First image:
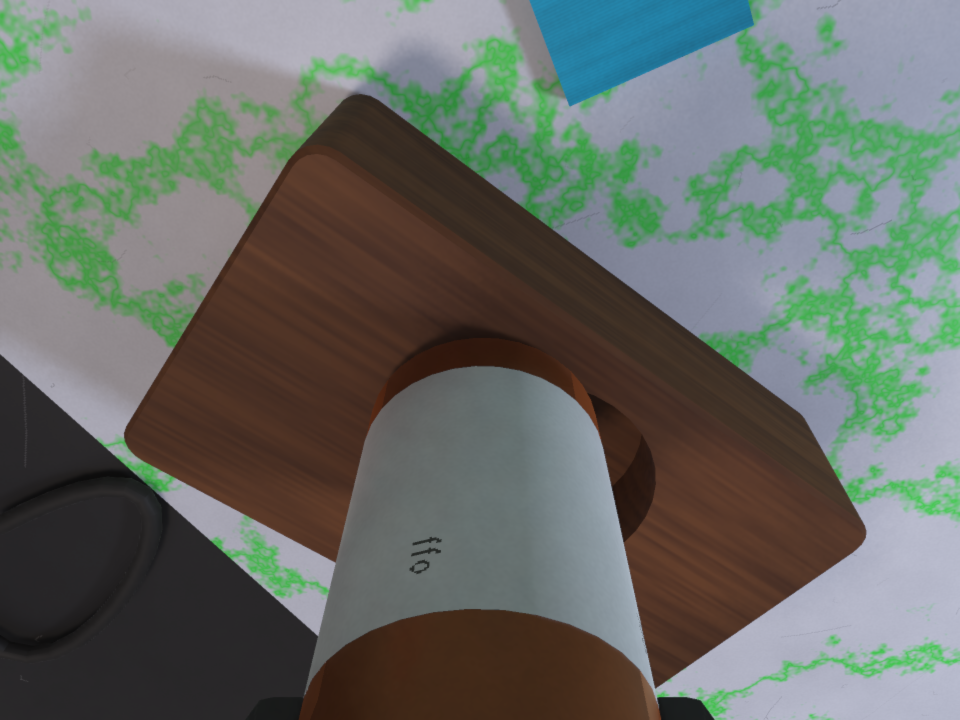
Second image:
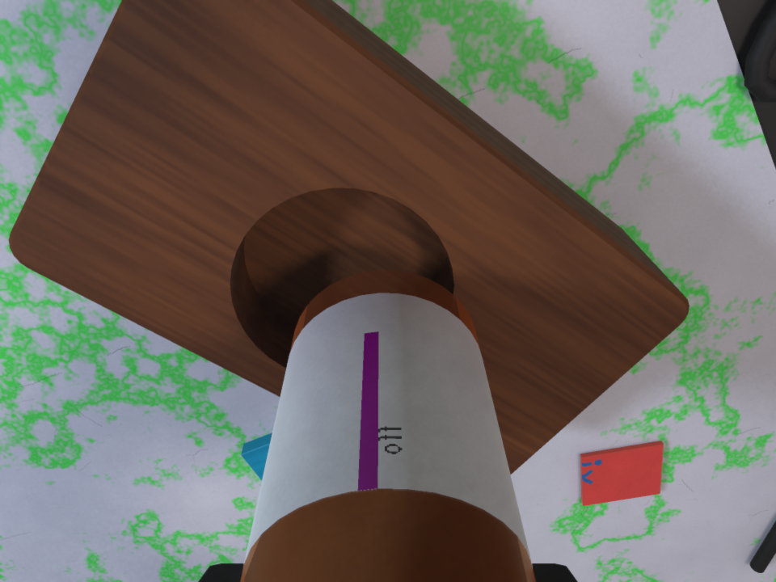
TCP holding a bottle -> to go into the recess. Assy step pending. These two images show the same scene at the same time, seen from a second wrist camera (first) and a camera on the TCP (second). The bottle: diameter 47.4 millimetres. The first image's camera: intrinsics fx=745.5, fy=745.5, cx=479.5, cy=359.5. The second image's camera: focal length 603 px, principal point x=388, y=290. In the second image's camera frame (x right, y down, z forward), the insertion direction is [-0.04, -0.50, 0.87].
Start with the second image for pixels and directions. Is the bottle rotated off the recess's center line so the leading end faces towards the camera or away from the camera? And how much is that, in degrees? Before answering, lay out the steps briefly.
If it were straight, the bottle would be seen about 35° from end-on
It's seen about 36° from end-on
Its tail end leans 36 - 35 = 1° away from the camera, so its leading end points towards the camera
Answer: 1° towards

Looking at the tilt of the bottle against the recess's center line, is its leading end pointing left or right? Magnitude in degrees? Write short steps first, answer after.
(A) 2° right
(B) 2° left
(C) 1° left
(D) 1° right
Leading end at x=385, y=346
50 mm back along its center line: x=386, y=500
If it were straight, that would be at x=395, y=498
The difference has a component of 8.8 px left
At about 5.28 px/mm, that's 8.8 / 5.28 = 1.7 mm
Its tail end leans asin(1.7 / 50) = 2° that way, so its leading end points right
Answer: A

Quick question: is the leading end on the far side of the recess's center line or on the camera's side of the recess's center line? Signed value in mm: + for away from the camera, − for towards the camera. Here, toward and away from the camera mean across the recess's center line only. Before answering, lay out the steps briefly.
The second image: leading end at x=385, y=346, recess at x=343, y=293
The first image: leading end at x=483, y=431, recess at x=529, y=486
Let g be the gap along the axis, d the offset away from the second image's camera, and s the offset to the right in the second image
s ≈ 10.4 mm
In the second image it looks 13.3 mm out along the axis: 0.5 g + 0.86 d - 0.06 s = 13.3
In the first image it looks -11.6 mm out along the axis: 0.65 g - 0.76 d - 0.04 s = -11.6
Solving: g = 1.0 mm, d = 15.6 mm
Answer: 15.6
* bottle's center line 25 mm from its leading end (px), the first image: x=482, y=512
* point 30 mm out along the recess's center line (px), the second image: x=340, y=366
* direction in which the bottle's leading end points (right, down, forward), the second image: [-0.01, -0.51, 0.86]
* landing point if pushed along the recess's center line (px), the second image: x=385, y=344
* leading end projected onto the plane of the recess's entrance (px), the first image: x=483, y=428

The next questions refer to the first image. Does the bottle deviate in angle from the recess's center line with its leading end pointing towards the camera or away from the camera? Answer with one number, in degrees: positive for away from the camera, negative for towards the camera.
1

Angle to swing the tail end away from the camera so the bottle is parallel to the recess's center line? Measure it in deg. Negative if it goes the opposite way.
1
